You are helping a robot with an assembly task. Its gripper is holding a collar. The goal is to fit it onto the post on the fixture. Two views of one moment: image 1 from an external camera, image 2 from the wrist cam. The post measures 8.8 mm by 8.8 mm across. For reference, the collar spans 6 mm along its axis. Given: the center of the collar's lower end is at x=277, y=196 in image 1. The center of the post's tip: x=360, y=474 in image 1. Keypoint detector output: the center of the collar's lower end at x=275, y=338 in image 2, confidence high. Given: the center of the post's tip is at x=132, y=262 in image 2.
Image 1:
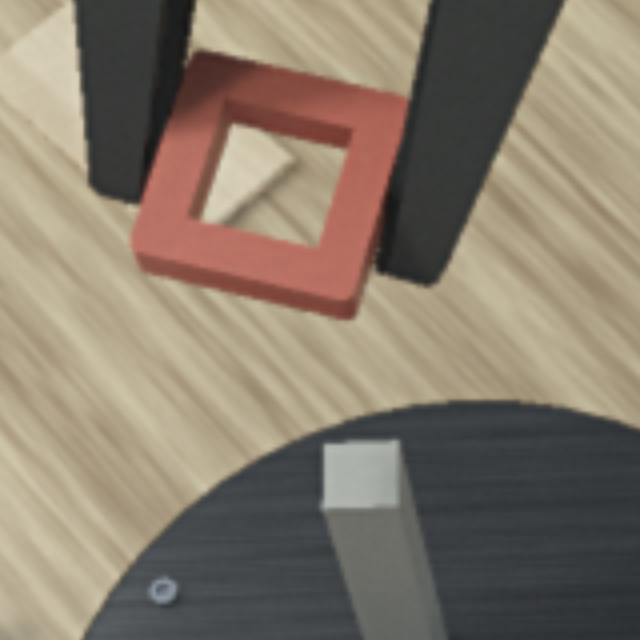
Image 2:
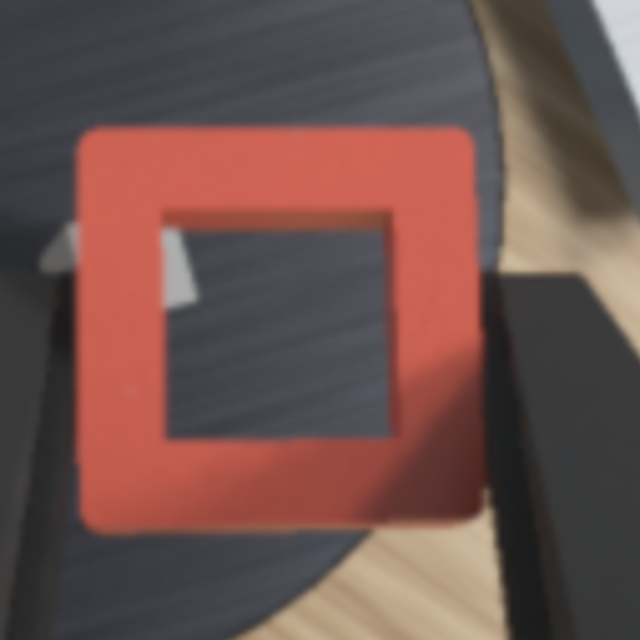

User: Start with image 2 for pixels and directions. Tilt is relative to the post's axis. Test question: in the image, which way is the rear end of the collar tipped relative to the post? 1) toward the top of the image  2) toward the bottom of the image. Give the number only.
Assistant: 1

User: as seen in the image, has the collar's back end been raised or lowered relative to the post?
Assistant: it's been raised.

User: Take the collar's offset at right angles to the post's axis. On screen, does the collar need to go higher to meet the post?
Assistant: Yes

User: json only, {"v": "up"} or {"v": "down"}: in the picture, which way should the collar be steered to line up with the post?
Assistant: {"v": "up"}

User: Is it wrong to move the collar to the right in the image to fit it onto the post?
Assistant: Yes

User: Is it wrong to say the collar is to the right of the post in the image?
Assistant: No

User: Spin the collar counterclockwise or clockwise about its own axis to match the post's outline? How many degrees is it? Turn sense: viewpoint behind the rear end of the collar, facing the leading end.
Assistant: 16° counterclockwise

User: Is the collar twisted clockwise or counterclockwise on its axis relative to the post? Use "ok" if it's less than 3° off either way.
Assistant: Clockwise

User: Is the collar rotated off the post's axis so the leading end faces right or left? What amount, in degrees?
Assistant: 6° right

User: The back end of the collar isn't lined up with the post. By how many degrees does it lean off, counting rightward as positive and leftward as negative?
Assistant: -6°
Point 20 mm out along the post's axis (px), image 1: x=336, y=387
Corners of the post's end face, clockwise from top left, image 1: x=324, y=443, x=398, y=440, x=397, y=505, x=322, y=509
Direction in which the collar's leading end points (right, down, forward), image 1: [0.01, 0.29, 0.96]
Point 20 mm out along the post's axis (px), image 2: x=156, y=248
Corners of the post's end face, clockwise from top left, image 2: x=66, y=225, x=169, y=197, x=197, y=299, x=95, y=328
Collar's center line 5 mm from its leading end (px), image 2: x=280, y=324
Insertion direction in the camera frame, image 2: [-0.16, 0.03, 0.99]
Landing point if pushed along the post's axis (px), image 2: x=189, y=345
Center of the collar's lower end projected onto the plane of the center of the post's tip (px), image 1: x=339, y=417
